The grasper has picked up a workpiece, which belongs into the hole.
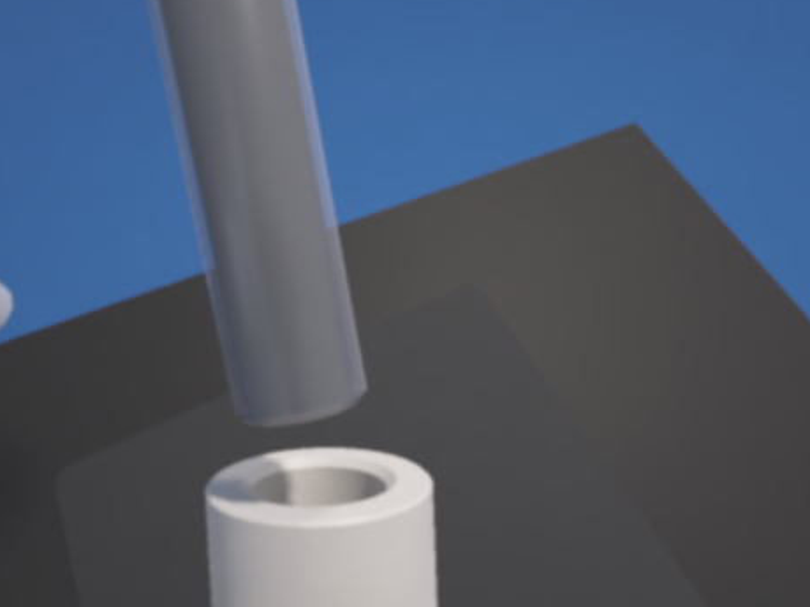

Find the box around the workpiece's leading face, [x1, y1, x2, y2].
[243, 389, 360, 426]

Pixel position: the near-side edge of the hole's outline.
[319, 502]

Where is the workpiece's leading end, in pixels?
[302, 406]

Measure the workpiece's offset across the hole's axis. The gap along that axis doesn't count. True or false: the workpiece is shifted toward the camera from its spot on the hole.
True

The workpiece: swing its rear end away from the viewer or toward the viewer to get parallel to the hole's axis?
away

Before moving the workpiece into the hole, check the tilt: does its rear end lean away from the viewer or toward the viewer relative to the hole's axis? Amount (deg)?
toward, 4°

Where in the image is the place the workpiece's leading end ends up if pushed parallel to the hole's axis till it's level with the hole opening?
[306, 499]

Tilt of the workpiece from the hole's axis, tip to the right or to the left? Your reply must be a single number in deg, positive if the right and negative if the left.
8

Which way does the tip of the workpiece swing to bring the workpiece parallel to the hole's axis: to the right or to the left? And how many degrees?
left, 8°

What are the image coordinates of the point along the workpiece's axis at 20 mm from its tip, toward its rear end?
[271, 252]

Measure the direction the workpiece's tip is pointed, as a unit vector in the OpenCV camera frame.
[0.19, 0.98, 0.11]

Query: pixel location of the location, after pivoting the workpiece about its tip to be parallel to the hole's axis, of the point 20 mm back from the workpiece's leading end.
[294, 251]

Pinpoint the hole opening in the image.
[317, 477]
